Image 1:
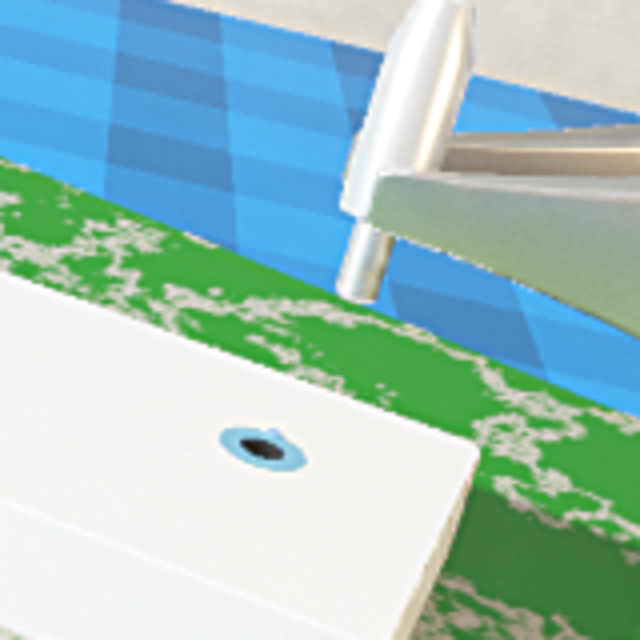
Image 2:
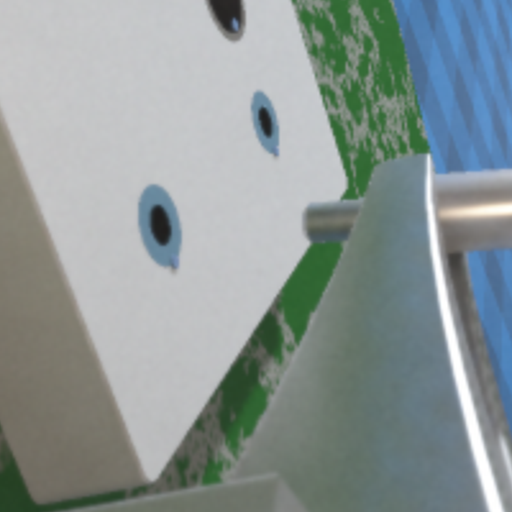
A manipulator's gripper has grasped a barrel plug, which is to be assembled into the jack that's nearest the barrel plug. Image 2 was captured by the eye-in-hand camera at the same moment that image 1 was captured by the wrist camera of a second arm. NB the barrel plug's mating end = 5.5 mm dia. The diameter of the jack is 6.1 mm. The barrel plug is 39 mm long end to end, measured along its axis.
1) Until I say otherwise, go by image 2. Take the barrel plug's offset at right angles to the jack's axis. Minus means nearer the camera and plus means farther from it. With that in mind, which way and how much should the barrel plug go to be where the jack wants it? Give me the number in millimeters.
+4.4 mm
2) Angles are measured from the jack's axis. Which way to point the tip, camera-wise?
Away from the camera.
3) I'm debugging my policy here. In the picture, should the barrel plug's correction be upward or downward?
Upward
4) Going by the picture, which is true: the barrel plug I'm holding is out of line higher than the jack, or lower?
lower
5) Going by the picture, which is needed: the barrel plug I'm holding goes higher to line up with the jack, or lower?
higher
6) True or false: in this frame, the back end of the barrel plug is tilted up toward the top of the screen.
False
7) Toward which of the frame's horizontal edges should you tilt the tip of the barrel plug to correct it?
Toward the bottom edge
